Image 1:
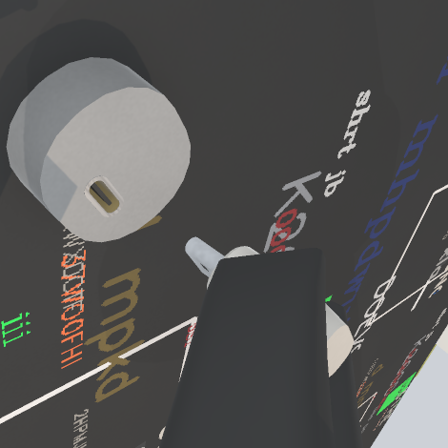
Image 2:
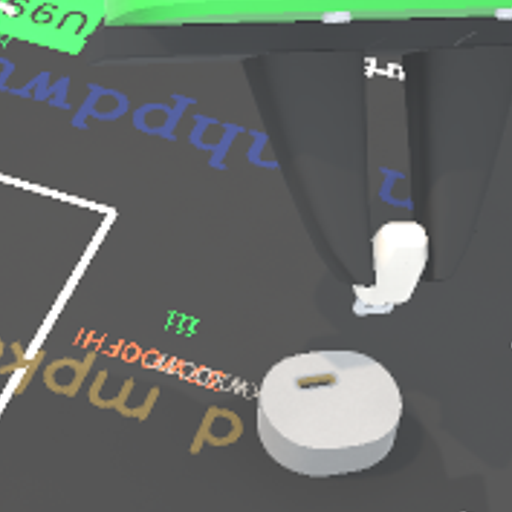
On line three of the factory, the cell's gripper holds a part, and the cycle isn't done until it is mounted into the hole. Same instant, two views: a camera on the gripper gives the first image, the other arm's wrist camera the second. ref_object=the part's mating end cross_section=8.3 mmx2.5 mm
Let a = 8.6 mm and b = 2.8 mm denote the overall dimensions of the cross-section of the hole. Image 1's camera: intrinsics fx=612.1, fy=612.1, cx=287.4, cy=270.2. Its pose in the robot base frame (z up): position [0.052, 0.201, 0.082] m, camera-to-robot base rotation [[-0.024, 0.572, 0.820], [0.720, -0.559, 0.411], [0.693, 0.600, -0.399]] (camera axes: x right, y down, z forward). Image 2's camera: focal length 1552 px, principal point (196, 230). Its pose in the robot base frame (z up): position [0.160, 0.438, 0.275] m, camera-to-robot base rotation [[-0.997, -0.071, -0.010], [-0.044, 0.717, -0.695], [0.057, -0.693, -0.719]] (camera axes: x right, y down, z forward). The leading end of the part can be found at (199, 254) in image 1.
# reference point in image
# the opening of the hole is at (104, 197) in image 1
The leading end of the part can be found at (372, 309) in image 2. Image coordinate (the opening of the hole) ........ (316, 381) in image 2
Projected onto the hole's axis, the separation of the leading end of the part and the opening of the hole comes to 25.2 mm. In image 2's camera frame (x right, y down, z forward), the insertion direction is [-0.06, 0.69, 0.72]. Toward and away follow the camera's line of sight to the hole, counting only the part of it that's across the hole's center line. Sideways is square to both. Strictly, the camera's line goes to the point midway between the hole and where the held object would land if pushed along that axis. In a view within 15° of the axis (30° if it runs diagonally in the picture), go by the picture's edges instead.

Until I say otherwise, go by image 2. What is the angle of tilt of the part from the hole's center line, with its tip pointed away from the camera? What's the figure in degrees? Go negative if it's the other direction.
3
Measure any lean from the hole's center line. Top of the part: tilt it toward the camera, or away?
Away
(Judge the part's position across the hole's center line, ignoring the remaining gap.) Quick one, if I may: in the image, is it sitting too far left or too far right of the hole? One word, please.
right
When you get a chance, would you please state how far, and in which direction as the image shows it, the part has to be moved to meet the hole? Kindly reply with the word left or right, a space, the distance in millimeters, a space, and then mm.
left 9 mm
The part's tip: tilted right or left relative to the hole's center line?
Left
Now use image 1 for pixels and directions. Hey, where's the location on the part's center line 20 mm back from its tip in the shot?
(308, 333)
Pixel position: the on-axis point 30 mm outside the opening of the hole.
(223, 311)
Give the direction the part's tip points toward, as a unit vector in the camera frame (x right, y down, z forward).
[-0.74, -0.49, 0.46]
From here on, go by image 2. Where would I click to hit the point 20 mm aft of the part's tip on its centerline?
(398, 248)
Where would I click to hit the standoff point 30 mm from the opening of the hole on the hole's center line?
(332, 289)
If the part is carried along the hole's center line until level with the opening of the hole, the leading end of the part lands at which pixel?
(356, 385)
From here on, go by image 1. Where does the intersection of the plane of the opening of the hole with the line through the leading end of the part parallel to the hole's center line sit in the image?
(94, 158)
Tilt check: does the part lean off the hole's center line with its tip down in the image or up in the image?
Down
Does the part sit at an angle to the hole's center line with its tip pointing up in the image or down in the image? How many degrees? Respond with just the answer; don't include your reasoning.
Down, 6°
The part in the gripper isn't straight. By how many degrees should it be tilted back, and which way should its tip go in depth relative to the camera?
5°, tip toward the camera
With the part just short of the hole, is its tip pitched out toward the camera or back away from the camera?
Back away from the camera
